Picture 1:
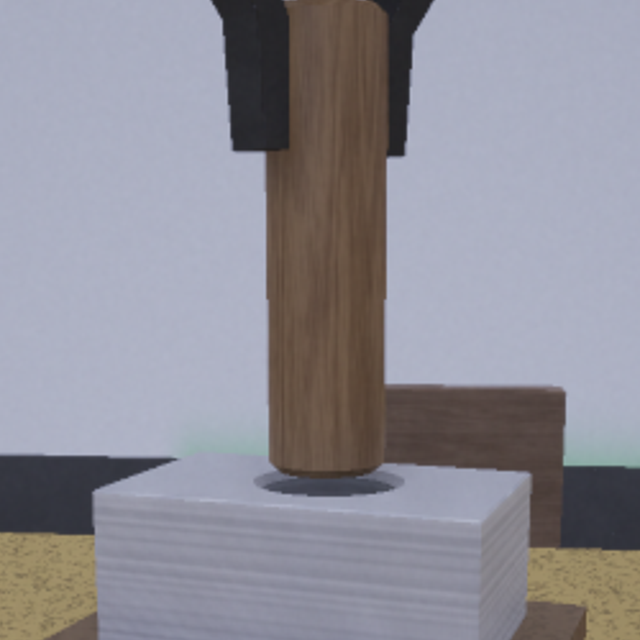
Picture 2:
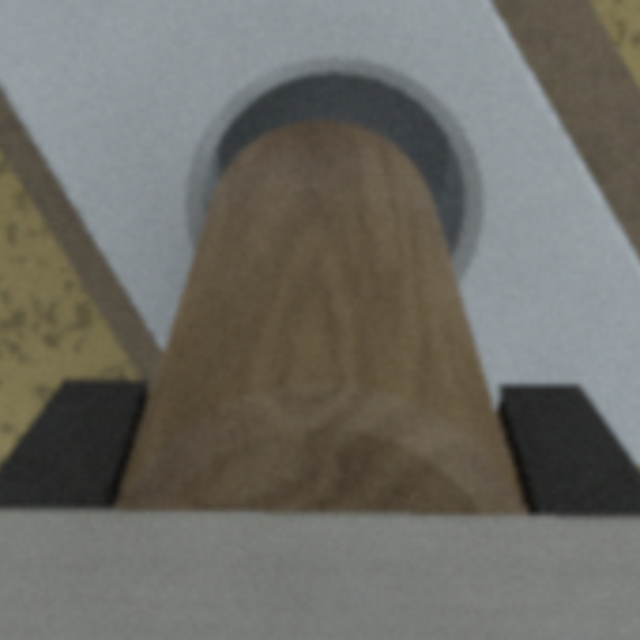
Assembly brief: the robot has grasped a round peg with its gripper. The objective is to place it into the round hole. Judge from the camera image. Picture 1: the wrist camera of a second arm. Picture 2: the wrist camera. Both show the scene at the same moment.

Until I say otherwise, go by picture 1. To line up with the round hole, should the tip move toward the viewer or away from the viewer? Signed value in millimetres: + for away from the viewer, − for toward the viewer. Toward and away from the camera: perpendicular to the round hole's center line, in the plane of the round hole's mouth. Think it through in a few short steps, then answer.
Tip at (326, 469), round hole at (328, 480)
Gap along the axis ≈ 2.2 mm
Pushed straight in, it lands at (326, 478)
Its miss has a component of 2.5 px away from the viewer
Scale that way ≈ 0.85 px/mm
Offset = 2.5 / 0.85 = 2.9 mm
So: -2.9
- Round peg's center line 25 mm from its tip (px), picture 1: (326, 359)
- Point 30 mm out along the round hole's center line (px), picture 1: (329, 348)
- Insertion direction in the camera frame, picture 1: [0.00, 0.98, 0.21]
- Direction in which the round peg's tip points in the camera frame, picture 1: [0.00, 0.98, 0.21]
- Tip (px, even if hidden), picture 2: (321, 231)
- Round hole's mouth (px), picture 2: (334, 205)
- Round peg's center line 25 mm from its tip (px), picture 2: (321, 287)
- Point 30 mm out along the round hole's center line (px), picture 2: (335, 268)
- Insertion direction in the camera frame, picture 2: [0.01, -0.14, 0.99]
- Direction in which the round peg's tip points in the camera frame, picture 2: [0.00, -0.14, 0.99]
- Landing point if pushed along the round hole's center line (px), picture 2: (321, 227)
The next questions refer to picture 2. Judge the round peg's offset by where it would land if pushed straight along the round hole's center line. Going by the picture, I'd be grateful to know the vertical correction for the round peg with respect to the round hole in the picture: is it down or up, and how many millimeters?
Up, 2.5 mm
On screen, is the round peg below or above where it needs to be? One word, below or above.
below
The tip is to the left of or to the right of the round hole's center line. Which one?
Left
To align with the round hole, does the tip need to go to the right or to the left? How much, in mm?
1.5 mm right
